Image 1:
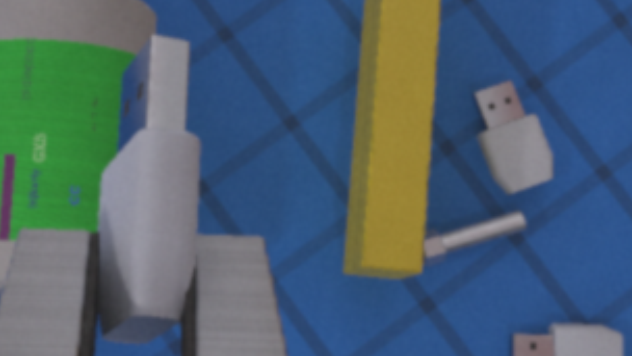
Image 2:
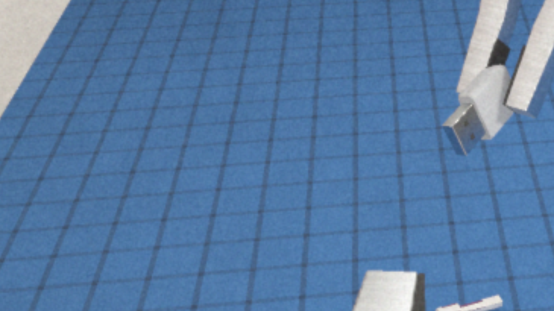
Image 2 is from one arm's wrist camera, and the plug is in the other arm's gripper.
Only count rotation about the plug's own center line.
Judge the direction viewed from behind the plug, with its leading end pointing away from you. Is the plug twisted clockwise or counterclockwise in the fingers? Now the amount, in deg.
Clockwise, 16 deg
